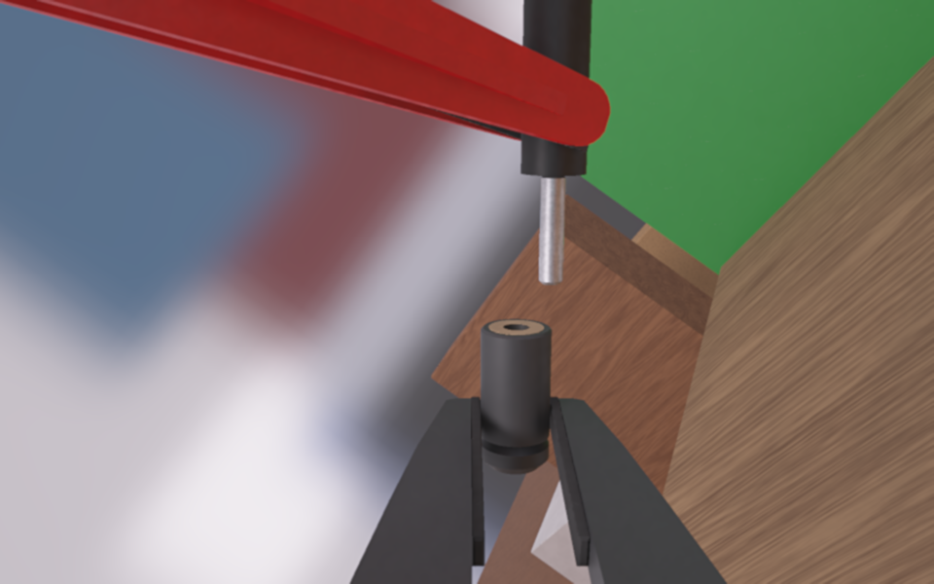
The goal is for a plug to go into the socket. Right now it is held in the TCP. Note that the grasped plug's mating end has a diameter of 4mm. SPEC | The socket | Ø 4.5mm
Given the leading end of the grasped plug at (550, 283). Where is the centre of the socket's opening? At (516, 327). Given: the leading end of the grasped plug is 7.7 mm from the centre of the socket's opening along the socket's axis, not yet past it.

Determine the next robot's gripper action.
Shift the plug 5.6 mm left. Then slide it straight in.
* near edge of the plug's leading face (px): (550, 285)
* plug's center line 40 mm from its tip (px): (556, 29)
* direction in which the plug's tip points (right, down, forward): [0.00, 0.98, 0.22]
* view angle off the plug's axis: 78 degrees
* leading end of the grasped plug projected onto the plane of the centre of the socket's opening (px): (549, 328)
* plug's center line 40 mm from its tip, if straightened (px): (556, 29)
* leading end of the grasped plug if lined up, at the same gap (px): (516, 282)
